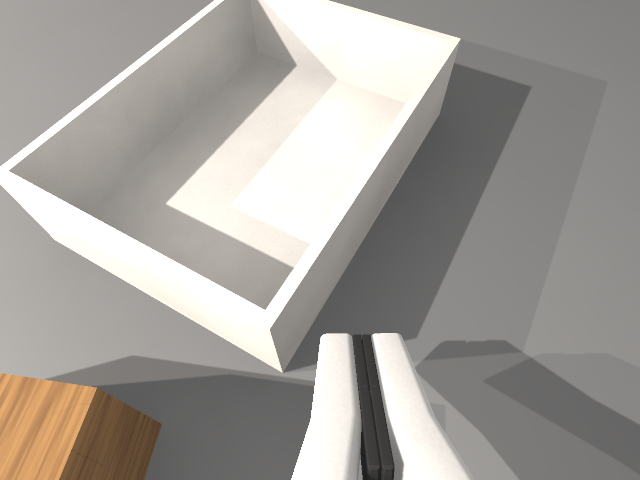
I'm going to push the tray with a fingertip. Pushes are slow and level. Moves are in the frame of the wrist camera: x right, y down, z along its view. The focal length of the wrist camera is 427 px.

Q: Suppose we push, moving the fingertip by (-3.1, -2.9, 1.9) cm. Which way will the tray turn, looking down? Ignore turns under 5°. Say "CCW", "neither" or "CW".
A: CW
